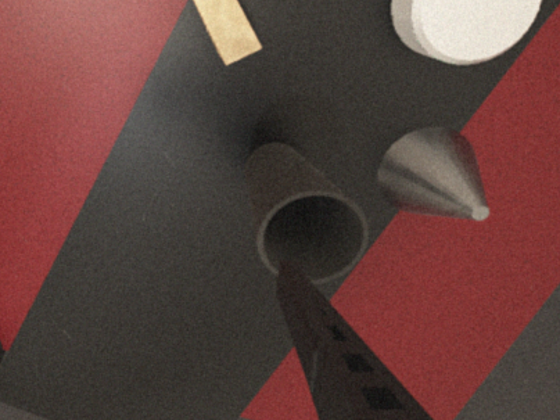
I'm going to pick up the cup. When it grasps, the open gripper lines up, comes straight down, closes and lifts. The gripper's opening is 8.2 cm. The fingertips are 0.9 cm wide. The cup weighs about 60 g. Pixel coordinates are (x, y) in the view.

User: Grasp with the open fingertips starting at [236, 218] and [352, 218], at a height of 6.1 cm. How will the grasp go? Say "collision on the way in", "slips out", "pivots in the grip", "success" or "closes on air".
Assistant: success
